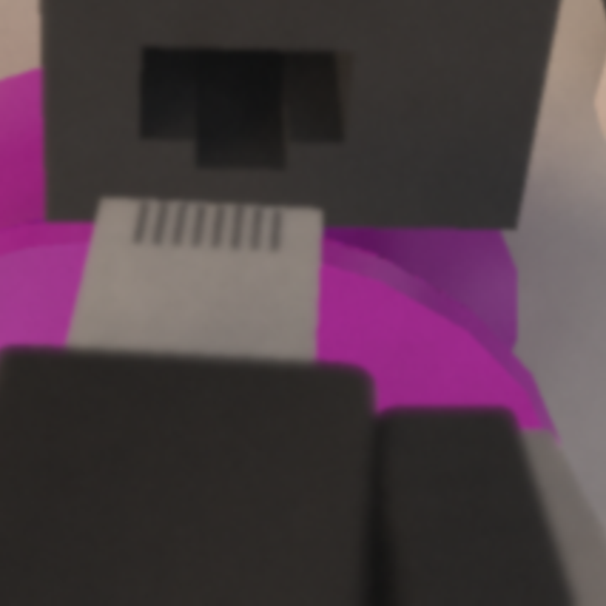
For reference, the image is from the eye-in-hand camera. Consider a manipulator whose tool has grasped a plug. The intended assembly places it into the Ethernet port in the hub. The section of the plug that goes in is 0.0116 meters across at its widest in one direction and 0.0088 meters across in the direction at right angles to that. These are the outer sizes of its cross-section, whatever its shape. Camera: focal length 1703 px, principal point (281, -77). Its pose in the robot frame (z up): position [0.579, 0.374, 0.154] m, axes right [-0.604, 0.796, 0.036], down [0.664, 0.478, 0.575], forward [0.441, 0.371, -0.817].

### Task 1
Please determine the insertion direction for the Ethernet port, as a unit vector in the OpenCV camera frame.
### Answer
[-0.04, -0.58, 0.82]

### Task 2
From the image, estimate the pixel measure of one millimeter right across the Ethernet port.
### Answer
17.4

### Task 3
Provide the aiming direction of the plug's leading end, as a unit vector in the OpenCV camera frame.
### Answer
[0.05, -0.44, 0.90]

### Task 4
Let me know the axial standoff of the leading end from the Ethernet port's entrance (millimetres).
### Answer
10 mm

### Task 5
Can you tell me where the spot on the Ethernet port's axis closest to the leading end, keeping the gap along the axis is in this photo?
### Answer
(248, 217)

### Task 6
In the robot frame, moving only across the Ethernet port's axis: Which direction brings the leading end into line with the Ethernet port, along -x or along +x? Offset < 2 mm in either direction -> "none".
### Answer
-x

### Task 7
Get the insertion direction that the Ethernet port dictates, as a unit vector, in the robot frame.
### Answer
[0.00, 0.00, -1.00]

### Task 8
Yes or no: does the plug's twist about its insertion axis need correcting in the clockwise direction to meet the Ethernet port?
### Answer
Yes

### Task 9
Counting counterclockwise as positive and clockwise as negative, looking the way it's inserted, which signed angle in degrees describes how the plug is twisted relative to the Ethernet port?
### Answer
2°

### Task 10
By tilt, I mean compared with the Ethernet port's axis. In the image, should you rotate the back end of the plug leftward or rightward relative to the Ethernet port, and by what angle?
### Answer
Rightward, 5°

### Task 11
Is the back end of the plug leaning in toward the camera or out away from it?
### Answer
toward

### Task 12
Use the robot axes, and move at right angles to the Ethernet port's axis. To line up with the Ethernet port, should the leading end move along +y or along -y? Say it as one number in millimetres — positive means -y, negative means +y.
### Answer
0

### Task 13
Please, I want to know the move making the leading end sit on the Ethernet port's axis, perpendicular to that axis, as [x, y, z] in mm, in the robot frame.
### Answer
[-3.2, 0.1, 0.0]

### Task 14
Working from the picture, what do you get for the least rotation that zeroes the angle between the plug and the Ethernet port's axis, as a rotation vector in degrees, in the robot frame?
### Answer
[-9, 4, 0]

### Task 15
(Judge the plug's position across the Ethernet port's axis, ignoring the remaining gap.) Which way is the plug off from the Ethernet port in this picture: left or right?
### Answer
left

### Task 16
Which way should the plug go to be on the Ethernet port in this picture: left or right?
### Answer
right

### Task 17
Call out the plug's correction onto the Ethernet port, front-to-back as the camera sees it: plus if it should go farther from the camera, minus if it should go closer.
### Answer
-3 mm

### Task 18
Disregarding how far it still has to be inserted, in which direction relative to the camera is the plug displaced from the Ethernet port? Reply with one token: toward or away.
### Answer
away

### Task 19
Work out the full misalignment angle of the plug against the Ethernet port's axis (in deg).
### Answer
10°
